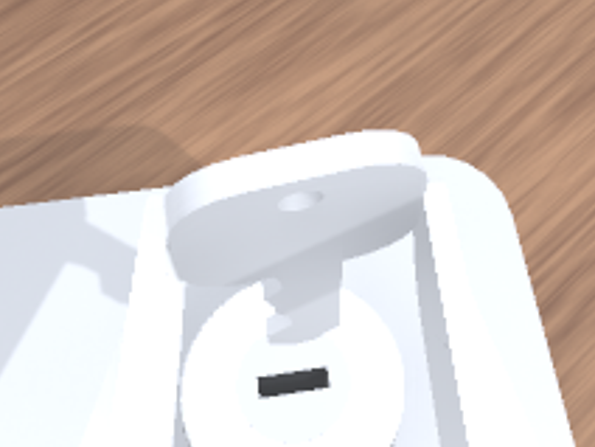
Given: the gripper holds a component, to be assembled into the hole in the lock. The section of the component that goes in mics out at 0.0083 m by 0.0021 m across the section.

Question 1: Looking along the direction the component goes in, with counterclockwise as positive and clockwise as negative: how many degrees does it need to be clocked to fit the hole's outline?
-4.4°

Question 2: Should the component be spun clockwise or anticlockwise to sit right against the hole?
clockwise

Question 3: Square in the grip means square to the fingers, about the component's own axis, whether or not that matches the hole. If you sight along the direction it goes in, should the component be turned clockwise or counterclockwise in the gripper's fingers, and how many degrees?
Clockwise, 9.6 degrees

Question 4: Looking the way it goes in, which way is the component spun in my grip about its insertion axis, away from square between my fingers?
Counterclockwise

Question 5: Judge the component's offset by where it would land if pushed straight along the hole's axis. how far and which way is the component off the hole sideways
1 mm right

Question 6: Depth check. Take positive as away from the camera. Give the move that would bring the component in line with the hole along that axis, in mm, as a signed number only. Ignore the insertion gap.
-2

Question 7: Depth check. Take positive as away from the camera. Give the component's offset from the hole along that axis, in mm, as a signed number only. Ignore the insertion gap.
+2

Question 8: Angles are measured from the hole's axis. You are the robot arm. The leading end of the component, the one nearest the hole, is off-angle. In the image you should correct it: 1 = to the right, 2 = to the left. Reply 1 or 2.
2

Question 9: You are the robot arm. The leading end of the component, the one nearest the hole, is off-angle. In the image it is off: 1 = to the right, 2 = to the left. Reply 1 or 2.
1

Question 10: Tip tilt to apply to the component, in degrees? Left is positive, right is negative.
+1.7°

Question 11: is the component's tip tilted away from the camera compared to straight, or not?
yes

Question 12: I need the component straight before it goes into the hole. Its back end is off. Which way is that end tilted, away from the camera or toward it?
Toward the camera.

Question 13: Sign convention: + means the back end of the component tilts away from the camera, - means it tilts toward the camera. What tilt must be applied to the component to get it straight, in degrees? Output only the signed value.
+6.1
